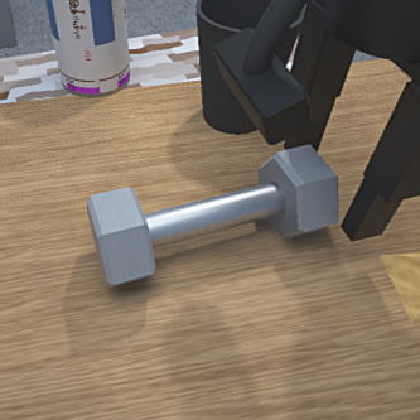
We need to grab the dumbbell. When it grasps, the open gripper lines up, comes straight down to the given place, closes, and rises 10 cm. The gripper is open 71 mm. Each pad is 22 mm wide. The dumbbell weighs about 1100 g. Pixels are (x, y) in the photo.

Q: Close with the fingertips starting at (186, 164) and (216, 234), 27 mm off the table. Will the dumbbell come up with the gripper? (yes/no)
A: yes
